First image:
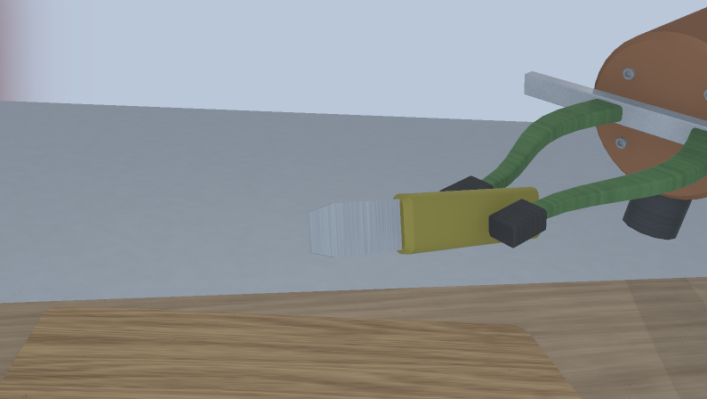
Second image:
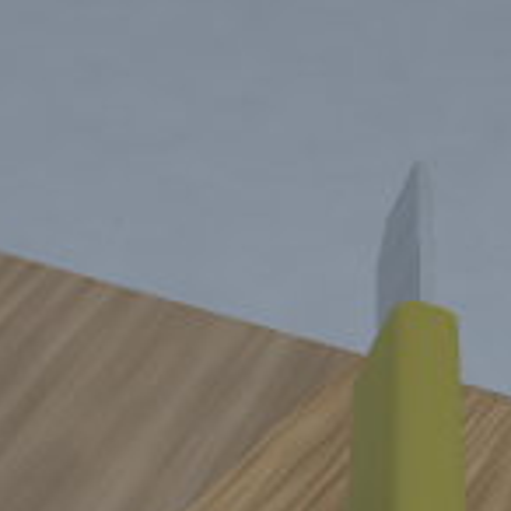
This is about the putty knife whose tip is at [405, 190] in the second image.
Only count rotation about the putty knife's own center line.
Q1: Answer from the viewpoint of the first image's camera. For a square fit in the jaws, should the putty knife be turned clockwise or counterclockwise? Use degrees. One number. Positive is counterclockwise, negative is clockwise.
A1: -22
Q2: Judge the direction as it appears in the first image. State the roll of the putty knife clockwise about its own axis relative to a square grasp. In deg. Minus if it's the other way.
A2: -22
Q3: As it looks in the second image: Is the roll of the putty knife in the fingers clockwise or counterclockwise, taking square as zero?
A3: Clockwise
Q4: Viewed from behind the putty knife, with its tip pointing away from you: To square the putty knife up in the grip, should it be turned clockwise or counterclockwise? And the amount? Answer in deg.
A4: Counterclockwise, 22°
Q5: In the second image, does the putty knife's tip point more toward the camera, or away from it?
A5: Away
